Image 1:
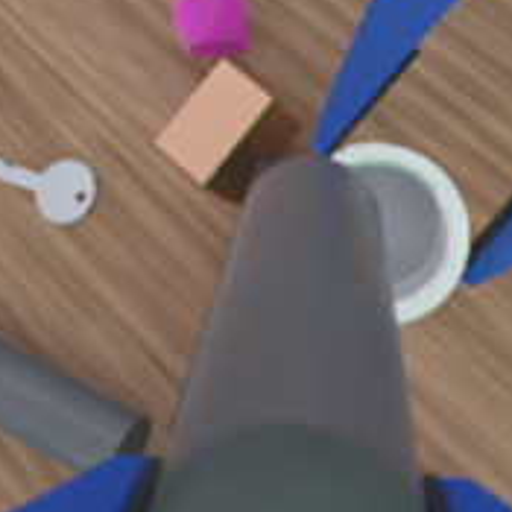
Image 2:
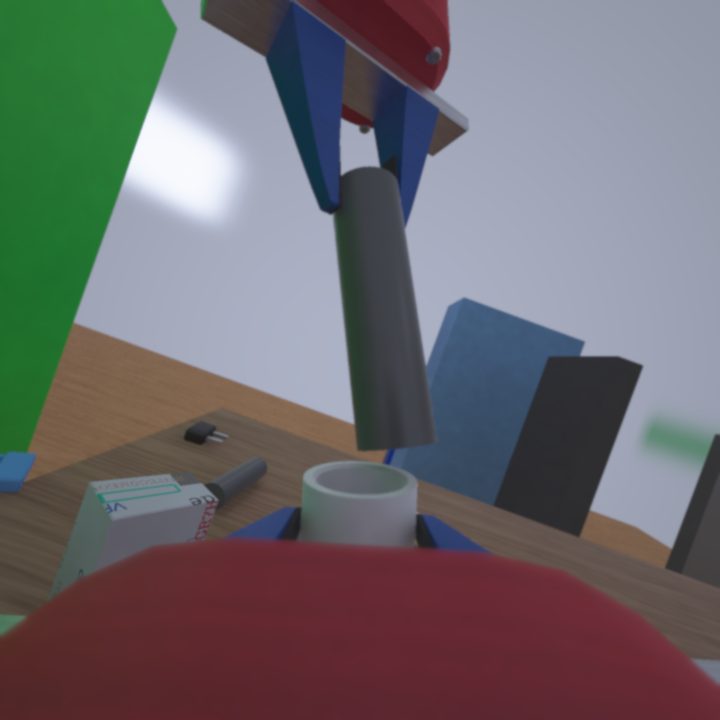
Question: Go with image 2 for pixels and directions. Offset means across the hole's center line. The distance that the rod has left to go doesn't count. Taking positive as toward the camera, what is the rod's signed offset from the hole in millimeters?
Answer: -6.4 mm
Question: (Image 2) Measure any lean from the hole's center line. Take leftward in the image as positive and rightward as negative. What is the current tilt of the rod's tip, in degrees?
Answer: -9.7°
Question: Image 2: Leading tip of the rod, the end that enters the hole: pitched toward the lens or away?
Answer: Toward the lens
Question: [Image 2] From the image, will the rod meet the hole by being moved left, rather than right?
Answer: Yes
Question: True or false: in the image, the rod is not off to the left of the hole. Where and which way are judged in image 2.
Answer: True
